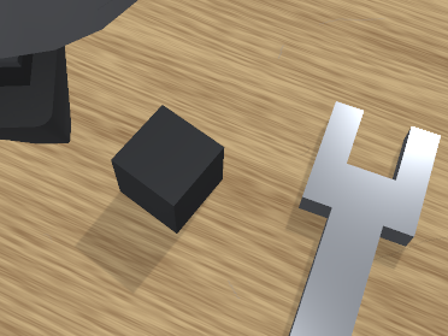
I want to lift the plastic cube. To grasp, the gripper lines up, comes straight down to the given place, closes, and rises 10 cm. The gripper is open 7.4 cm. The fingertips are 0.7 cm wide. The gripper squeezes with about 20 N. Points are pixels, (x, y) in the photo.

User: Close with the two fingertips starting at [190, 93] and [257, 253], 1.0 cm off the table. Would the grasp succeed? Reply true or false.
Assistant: false
